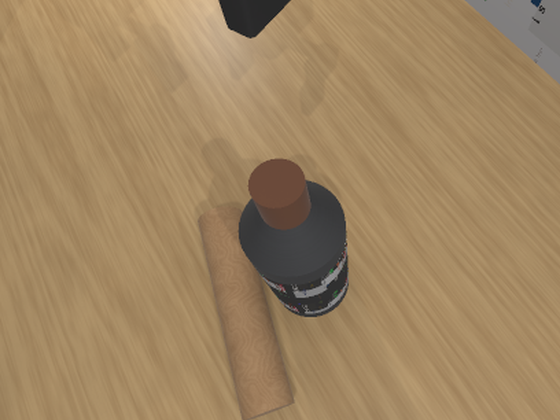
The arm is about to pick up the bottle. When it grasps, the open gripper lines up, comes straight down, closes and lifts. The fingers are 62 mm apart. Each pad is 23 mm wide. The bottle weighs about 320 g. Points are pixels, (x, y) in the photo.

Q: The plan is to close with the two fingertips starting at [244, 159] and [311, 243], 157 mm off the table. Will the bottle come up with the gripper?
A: Yes.
